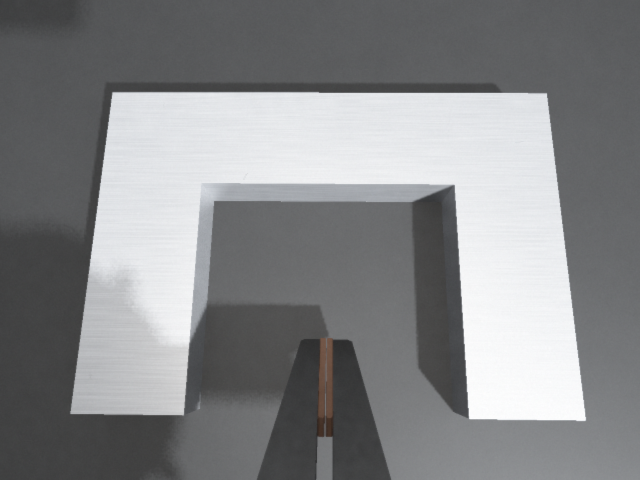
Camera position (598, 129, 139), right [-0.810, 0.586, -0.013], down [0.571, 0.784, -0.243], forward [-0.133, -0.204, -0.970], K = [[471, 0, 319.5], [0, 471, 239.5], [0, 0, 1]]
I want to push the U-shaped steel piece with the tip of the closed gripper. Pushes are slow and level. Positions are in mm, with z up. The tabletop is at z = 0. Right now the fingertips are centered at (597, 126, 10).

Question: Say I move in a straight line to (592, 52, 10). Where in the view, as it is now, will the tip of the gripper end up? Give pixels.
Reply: (191, 132)

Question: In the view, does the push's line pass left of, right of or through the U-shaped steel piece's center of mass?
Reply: Left of it

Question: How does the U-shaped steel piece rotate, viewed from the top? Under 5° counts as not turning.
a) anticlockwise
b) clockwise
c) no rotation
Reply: b

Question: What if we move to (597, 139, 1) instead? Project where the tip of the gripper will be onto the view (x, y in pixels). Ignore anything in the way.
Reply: (351, 384)

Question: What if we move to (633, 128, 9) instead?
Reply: (216, 436)
